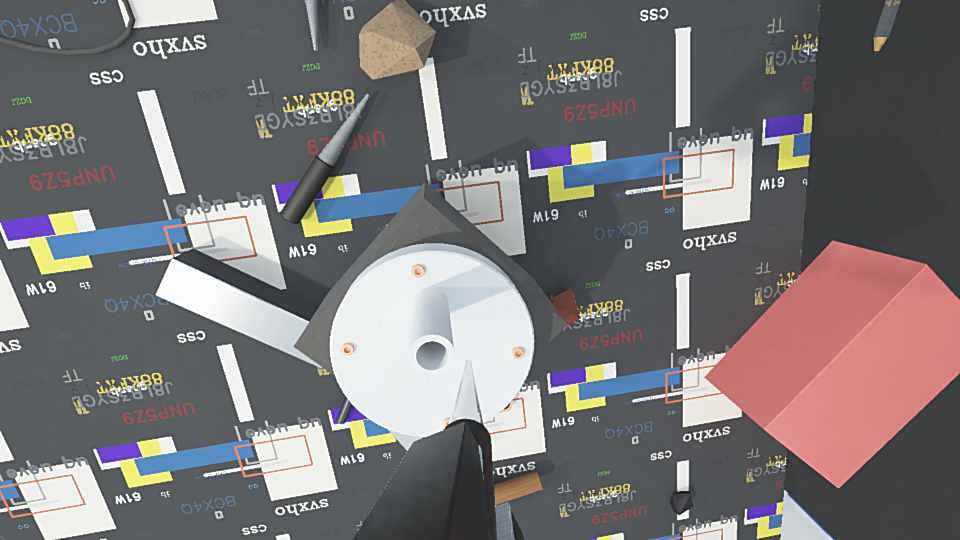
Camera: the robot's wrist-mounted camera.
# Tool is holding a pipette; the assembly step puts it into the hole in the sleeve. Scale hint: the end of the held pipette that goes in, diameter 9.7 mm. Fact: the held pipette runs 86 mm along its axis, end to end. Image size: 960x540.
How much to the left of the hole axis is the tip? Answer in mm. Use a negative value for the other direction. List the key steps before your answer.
Tip at (468, 362), hole at (432, 355)
Gap along the axis ≈ 1.4 mm
Pushed straight in, it lands at (468, 360)
Its miss has a component of 35.6 px right
Scale that way ≈ 3.05 px/mm
Offset = 35.6 / 3.05 = 11.7 mm
Answer: -11.7

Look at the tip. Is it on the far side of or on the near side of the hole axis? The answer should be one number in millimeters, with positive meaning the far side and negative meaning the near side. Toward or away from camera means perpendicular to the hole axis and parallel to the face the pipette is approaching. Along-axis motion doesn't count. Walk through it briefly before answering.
Tip at (468, 362), hole at (432, 355)
Gap along the axis ≈ 1.4 mm
Pushed straight in, it lands at (468, 360)
Its miss has a component of 8.5 px to the far side
Scale that way ≈ 2.76 px/mm
Offset = 8.5 / 2.76 = 3.1 mm
Answer: +3.1

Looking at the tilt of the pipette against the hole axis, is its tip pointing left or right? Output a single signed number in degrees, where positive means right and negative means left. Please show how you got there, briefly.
Tip at (468, 362)
30 mm back along its center line: (466, 408)
If it were straight, that would be at (478, 414)
The difference has a component of 10.6 px left
At about 3.77 px/mm, that's 10.6 / 3.77 = 2.8 mm
Its back end leans asin(2.8 / 30) = 5° that way, so its tip points right
Answer: +5

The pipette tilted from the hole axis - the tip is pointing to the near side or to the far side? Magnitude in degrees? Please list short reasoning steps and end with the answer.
If it were straight, the pipette would be seen about 27° from end-on
It's seen about 23° from end-on
Its back end leans 27 - 23 = 4° to the near side, so its tip points to the far side
Answer: Far side, 4°
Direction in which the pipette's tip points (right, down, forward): [-0.01, -0.21, 0.98]
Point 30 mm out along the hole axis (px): (432, 406)
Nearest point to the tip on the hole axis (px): (432, 357)
